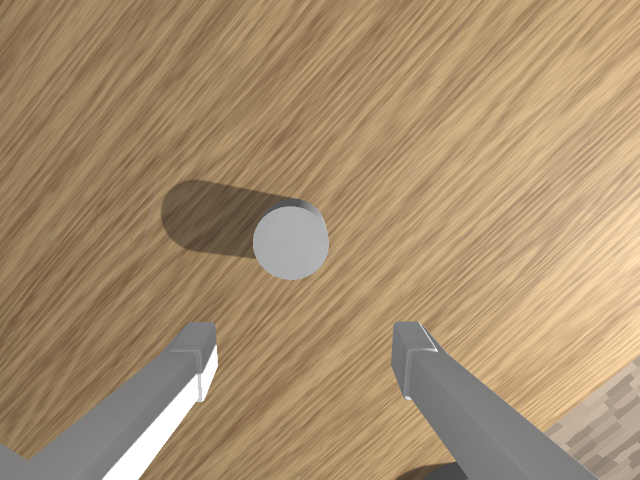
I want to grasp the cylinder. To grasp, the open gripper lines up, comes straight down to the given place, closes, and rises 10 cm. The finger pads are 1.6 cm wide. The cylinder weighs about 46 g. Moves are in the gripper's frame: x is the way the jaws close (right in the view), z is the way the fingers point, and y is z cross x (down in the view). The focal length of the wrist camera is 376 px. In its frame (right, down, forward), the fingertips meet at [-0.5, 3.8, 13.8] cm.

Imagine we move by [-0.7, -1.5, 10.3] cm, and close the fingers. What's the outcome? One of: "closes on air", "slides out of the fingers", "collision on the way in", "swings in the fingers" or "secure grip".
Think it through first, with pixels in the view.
Open fingertips: [242, 237] and [346, 238]
Their height above the table: 1.8 cm
Way in: clear.
The fingers overlap it by 1.5 cm from their tips.
Width at the pads: 4.3 cm
Once gripped, the pads press on it head-on.
Weight: about 46 g
Center of mass: [292, 237], 0.0 cm horizontally from the middle of where it's gripped
The pads can hold that.
Answer: secure grip

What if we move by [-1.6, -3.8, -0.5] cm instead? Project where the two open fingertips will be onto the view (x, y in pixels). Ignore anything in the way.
[158, 249] and [355, 250]

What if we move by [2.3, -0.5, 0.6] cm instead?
[281, 325] and [449, 324]

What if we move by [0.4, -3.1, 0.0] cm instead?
[222, 263] and [407, 264]

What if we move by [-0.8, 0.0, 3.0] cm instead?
[213, 309] and [358, 309]
